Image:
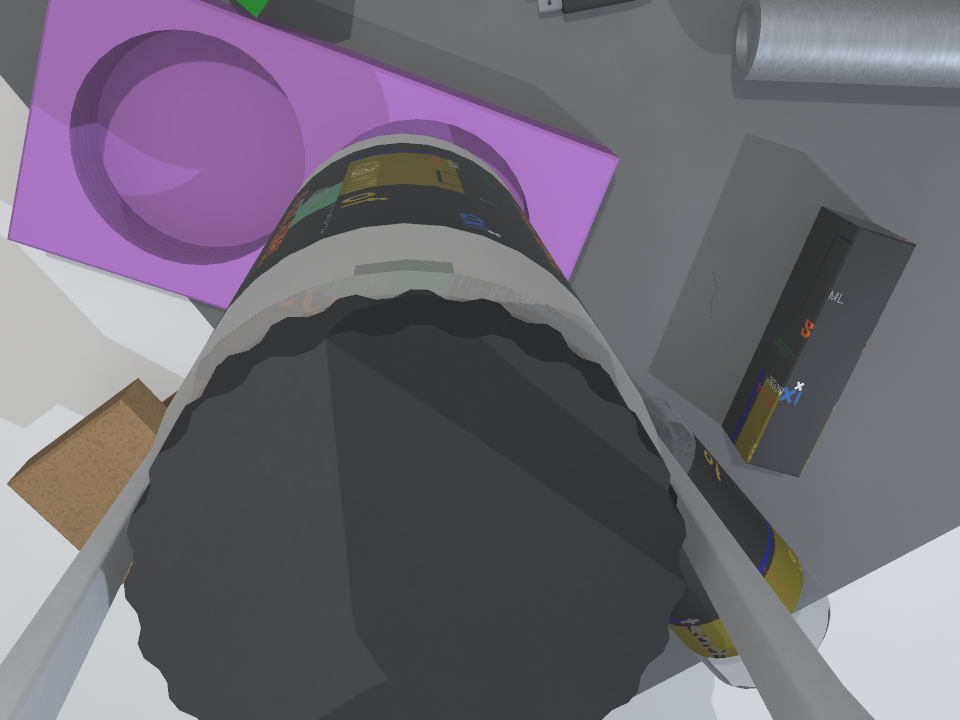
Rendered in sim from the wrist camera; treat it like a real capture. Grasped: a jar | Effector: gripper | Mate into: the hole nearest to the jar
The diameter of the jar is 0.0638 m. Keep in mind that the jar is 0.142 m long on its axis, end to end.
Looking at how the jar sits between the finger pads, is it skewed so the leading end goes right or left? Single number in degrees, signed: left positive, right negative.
0
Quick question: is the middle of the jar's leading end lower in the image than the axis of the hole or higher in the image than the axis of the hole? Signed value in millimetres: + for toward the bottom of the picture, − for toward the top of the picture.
-1
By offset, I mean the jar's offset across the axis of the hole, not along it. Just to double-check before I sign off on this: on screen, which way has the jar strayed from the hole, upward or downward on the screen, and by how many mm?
Upward, 1 mm
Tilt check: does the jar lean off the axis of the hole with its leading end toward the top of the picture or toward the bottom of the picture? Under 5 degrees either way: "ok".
ok
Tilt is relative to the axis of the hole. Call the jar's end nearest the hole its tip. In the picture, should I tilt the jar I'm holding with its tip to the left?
No
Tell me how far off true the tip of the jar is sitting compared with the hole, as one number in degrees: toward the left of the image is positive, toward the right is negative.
3°
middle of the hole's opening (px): (419, 233)
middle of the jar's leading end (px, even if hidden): (405, 259)
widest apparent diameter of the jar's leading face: 232 px
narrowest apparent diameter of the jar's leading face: 223 px
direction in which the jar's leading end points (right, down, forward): [-0.08, -0.36, 0.93]
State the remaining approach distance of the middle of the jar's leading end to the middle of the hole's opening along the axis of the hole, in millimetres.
Unclear when looking along the axis: roughly 30 to 57 mm. A look from the side would settle it.
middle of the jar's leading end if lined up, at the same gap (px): (416, 264)
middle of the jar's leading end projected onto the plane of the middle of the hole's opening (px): (410, 228)
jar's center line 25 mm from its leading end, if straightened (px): (401, 288)
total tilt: 3 degrees
